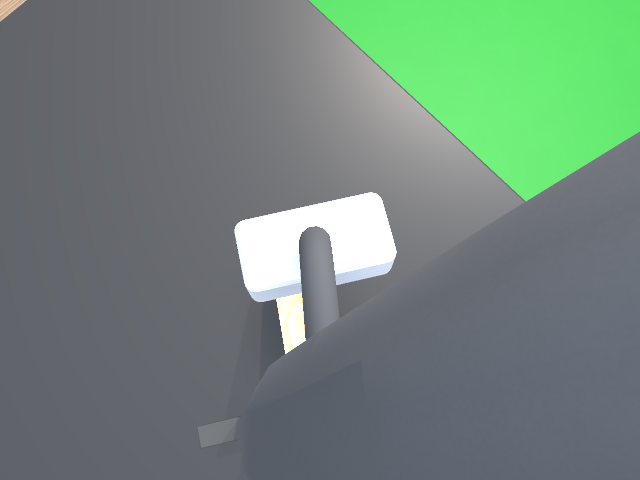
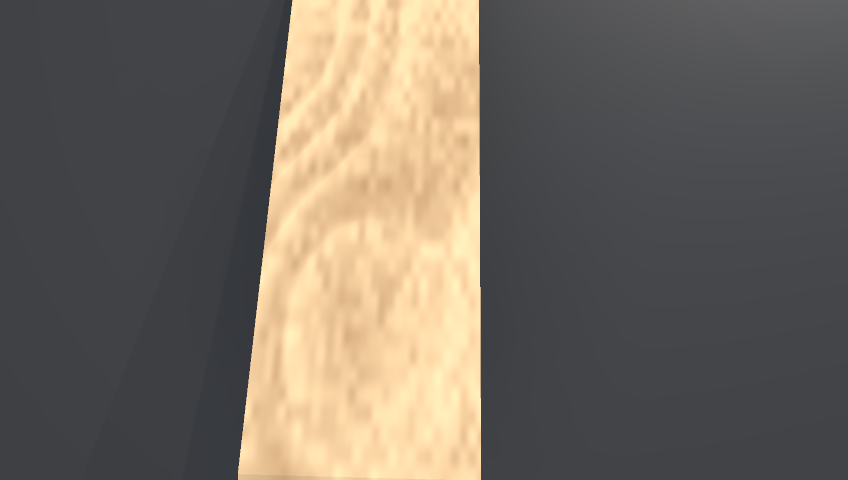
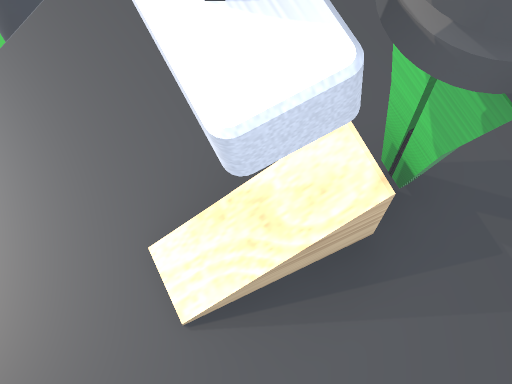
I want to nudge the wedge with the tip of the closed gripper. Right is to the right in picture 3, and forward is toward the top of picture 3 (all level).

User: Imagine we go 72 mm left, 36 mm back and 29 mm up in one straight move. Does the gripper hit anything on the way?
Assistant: Yes
